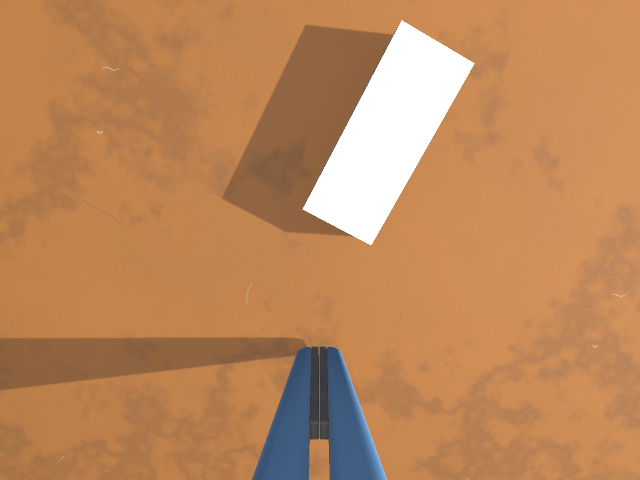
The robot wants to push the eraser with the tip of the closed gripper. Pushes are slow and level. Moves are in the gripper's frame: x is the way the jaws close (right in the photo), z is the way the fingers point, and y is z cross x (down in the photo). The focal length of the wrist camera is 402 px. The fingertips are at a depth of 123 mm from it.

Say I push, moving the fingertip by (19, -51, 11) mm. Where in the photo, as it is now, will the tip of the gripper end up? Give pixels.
(388, 179)

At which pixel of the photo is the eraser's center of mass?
(382, 139)

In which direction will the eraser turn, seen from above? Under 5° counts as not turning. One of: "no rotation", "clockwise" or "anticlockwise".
anticlockwise

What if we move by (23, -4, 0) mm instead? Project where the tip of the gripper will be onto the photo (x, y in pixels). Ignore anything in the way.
(396, 341)
